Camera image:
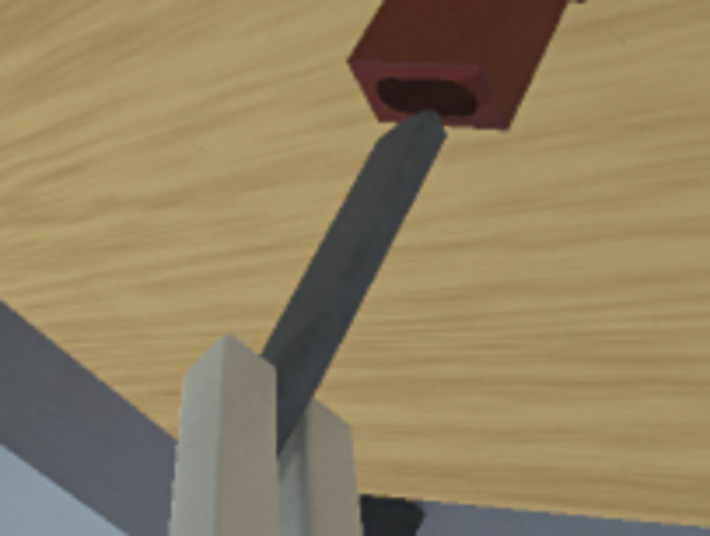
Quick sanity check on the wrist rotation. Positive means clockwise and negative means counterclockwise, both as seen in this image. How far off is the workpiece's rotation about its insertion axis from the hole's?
-26.7°

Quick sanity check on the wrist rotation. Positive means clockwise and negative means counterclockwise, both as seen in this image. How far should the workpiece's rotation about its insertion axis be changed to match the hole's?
26.7°

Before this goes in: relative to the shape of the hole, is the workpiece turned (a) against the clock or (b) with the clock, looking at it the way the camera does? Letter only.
a

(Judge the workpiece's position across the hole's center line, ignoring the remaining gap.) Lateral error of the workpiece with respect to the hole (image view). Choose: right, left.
Right

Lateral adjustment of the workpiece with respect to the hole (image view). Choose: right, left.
Left

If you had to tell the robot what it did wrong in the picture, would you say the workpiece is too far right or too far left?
I'd say it's too far right.

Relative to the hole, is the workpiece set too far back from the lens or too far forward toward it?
Too far back from the lens, 3 mm.

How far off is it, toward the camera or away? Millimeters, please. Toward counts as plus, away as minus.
-3 mm

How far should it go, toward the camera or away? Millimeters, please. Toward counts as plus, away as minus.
+3 mm
